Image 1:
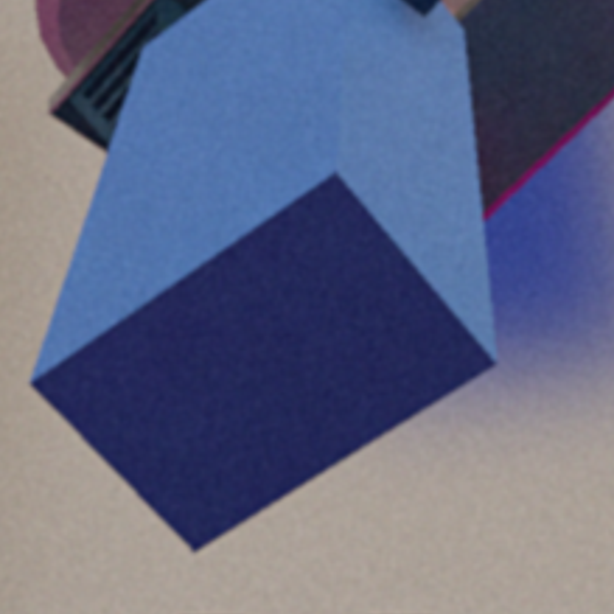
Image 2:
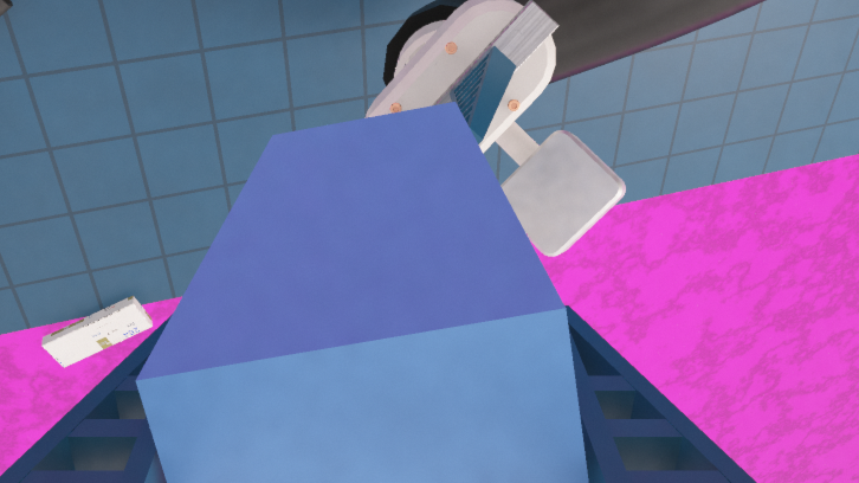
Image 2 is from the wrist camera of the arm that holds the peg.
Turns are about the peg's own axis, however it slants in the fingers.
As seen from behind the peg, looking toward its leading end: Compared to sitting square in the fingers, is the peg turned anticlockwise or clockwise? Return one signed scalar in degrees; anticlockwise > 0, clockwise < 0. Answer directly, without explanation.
11
